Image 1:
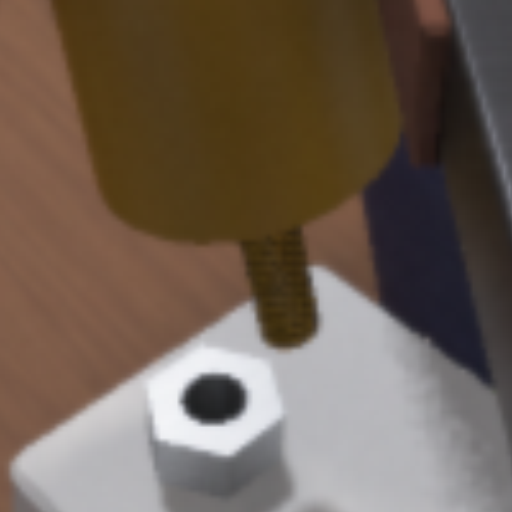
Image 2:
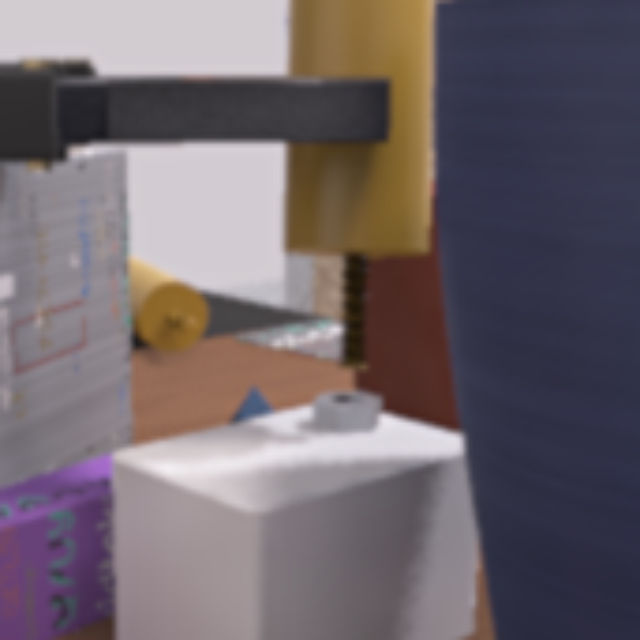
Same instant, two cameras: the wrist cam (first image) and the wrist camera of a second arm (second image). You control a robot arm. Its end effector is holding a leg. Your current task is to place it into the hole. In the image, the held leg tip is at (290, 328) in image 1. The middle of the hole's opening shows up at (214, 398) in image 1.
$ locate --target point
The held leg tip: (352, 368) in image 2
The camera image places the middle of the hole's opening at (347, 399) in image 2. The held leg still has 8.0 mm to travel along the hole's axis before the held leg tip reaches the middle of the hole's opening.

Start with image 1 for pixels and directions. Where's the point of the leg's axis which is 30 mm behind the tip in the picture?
(231, 58)
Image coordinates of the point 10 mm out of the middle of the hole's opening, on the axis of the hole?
(216, 314)
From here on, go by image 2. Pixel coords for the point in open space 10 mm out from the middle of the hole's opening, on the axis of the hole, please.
(348, 349)
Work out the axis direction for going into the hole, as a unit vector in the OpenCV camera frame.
[0.01, 0.97, 0.25]
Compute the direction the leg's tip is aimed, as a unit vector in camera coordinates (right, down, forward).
[-0.01, 1.00, 0.05]
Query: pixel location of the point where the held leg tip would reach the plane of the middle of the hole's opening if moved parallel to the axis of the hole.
(351, 408)
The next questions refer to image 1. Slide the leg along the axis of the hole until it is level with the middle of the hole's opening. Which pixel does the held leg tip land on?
(288, 394)
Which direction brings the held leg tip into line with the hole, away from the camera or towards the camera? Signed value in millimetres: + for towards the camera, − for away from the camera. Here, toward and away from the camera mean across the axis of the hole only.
0.5
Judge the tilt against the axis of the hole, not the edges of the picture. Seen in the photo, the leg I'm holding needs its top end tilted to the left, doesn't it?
No
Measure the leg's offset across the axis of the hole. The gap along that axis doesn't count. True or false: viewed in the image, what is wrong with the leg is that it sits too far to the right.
True
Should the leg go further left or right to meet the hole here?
left
